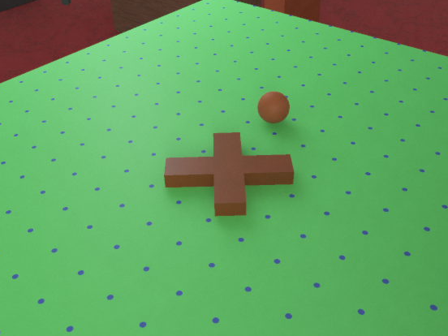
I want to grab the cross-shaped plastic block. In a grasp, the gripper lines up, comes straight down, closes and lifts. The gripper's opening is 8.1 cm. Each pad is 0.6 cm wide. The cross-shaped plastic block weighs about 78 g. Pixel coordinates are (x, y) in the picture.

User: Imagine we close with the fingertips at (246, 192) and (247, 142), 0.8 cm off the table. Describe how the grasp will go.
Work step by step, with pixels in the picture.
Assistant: Way in: a finger hits the cross-shaped plastic block at (245, 187).
Answer: A finger hits the cross-shaped plastic block on the way in.
